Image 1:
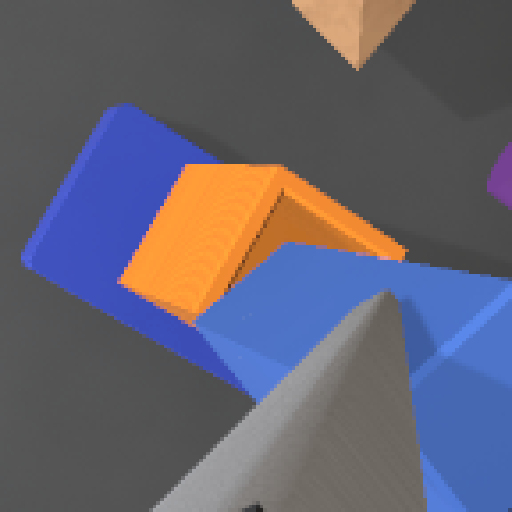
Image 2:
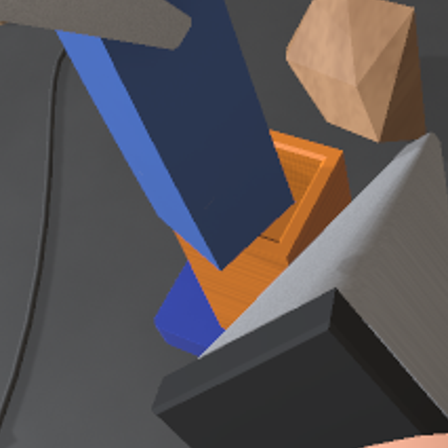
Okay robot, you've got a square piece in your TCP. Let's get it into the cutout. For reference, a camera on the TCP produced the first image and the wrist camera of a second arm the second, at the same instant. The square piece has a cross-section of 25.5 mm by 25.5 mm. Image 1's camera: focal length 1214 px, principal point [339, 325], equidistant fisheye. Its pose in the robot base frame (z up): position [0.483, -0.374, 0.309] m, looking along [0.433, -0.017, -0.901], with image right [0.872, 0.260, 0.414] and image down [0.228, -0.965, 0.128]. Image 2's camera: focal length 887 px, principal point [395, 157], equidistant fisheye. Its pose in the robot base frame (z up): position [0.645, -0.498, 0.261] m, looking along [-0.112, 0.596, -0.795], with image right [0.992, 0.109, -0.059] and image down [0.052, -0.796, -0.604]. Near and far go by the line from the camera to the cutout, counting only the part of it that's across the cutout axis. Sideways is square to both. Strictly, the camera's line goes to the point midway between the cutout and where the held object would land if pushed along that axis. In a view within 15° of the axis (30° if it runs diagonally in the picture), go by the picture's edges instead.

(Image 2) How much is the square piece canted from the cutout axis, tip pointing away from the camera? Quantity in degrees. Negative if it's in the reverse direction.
-1

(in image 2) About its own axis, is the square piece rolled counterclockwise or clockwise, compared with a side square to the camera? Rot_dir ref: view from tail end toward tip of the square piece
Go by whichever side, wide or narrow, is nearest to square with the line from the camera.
Counterclockwise

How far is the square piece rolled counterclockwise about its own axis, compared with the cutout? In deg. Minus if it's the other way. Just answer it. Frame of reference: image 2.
-20

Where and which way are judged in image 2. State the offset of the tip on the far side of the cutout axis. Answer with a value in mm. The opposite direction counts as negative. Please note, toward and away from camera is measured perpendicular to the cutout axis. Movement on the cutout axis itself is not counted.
-7.6

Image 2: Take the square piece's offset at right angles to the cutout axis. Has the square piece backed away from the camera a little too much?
No

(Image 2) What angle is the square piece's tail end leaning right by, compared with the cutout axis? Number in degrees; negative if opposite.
-3
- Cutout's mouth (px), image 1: [305, 280]
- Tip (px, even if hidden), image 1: [275, 328]
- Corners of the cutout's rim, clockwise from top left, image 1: [286, 193], [383, 257], [323, 365], [222, 304]
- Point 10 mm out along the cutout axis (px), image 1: [324, 285]
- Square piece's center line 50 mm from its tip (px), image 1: [369, 364]
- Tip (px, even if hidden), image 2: [226, 212]
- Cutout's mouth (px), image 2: [255, 183]
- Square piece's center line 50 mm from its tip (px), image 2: [165, 79]
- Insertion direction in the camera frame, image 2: [0.06, 0.60, 0.80]
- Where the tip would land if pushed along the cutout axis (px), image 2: [228, 218]
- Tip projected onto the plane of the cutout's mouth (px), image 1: [270, 326]

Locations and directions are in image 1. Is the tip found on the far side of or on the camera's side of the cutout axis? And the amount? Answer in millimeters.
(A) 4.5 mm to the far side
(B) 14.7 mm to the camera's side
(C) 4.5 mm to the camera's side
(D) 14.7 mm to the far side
C
